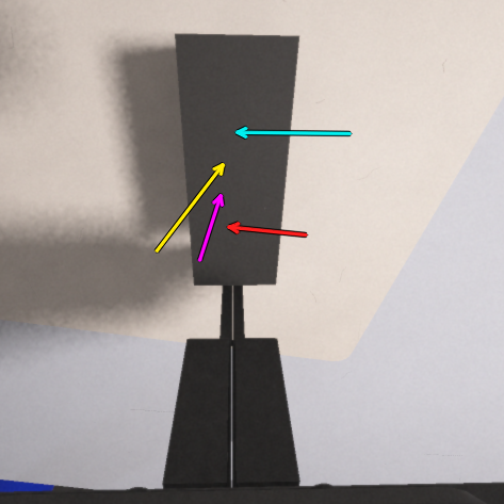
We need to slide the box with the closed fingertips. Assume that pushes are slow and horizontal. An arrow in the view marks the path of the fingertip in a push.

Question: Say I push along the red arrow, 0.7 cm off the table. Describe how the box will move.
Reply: It slides, and turns clockwise by about 20° (seen from above).
